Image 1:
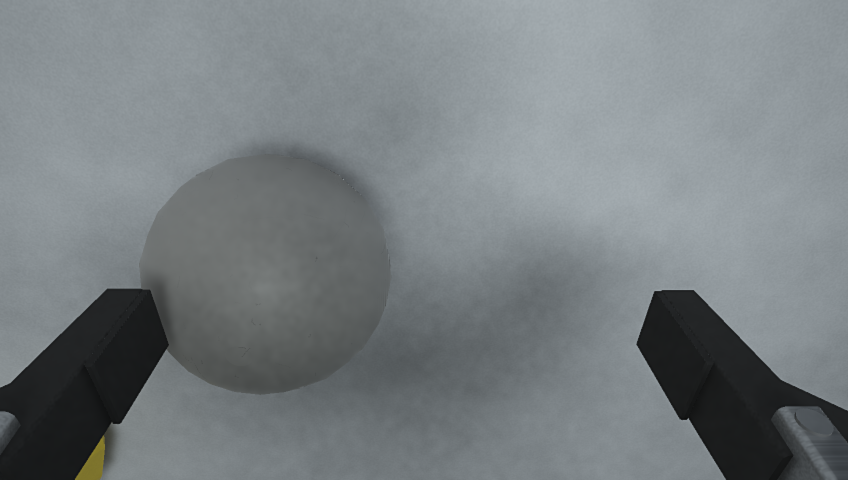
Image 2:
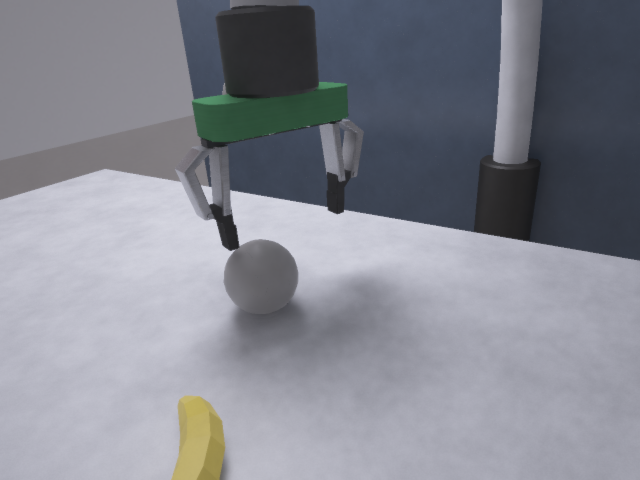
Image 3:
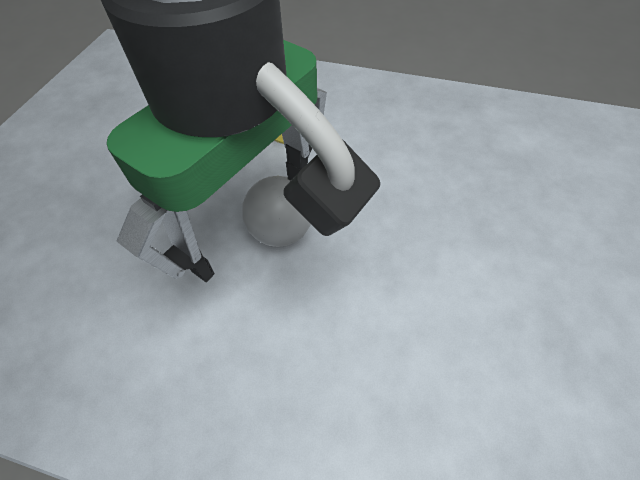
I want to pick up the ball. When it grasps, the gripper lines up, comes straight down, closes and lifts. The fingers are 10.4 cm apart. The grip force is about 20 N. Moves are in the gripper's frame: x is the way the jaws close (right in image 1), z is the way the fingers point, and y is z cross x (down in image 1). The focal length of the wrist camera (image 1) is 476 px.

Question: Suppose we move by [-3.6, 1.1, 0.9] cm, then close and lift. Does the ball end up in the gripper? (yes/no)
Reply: no
